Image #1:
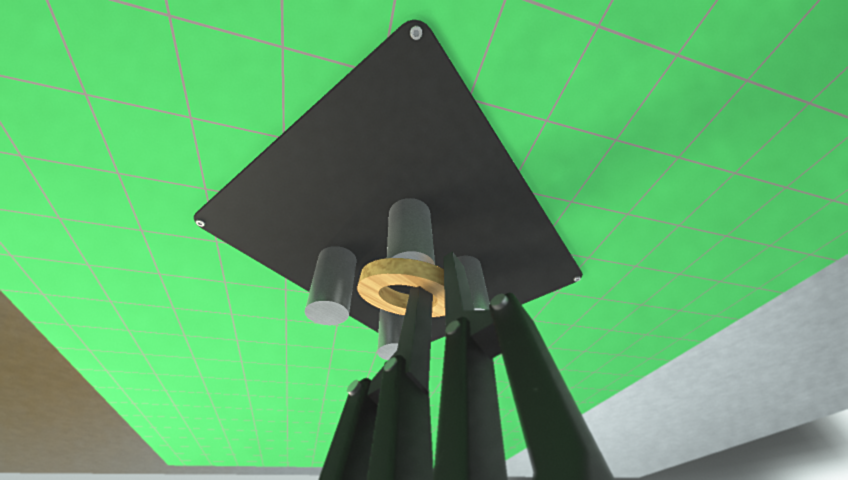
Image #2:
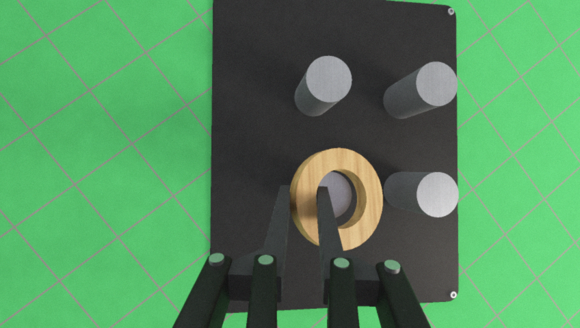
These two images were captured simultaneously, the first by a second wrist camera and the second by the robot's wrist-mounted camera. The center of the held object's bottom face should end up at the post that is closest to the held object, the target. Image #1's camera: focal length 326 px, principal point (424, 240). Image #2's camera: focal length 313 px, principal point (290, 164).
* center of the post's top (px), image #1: (410, 268)
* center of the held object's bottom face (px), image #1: (410, 283)
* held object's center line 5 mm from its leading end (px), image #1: (409, 292)
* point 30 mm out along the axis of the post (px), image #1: (412, 318)
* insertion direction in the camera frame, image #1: [-0.05, -0.69, 0.72]
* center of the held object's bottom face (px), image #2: (333, 198)
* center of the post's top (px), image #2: (328, 195)
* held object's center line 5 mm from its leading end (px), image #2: (338, 198)
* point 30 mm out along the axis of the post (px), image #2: (346, 200)
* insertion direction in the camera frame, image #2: [-0.13, 0.02, 0.99]
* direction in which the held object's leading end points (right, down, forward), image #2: [-0.40, 0.09, 0.91]
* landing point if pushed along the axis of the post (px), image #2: (328, 196)
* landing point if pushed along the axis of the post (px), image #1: (410, 267)

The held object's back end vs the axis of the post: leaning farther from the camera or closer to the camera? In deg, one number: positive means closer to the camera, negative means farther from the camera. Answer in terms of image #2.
-15

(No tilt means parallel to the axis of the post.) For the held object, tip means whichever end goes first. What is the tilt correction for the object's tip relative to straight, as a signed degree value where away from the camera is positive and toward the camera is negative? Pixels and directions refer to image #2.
+15°

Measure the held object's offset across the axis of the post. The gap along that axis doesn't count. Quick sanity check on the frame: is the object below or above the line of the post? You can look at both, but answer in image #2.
Below

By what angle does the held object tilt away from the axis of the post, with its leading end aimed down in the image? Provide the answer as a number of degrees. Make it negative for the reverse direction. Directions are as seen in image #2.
+9

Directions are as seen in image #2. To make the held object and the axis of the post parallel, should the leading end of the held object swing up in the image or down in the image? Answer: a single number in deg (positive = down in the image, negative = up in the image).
-9

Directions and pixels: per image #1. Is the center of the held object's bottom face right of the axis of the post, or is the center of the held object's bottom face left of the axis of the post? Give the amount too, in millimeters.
left, 0.2 mm

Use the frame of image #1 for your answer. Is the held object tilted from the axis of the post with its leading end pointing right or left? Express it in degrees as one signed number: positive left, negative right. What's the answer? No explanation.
-10

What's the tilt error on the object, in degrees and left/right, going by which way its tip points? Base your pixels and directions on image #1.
10° right
